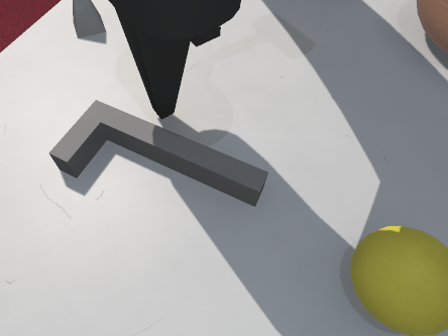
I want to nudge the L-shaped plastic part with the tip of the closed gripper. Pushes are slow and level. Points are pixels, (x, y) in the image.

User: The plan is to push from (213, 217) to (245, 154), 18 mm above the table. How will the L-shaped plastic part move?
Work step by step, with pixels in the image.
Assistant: In the image, it goes mostly up.
The center of mass is at (151, 149). Projected to the push's height, it's at (150, 144).
The push's line passes right of the center of mass.
Pushing up, right of the center of mass, turns it counterclockwise.
Answer: It slides, and turns counterclockwise by about 20° (seen from above).
